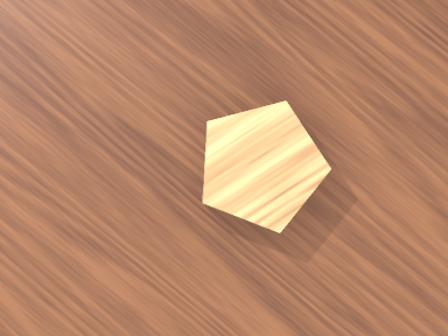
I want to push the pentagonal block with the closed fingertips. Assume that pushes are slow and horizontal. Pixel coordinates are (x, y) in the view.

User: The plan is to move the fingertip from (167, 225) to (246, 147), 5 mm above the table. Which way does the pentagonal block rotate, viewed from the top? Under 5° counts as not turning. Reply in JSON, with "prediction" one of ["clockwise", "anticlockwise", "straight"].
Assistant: {"prediction": "clockwise"}
